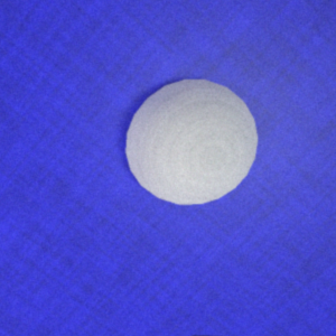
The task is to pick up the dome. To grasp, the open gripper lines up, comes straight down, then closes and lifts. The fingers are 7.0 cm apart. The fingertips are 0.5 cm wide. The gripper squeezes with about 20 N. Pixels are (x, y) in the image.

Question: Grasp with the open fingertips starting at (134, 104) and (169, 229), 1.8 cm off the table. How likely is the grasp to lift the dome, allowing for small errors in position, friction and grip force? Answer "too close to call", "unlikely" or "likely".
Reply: unlikely
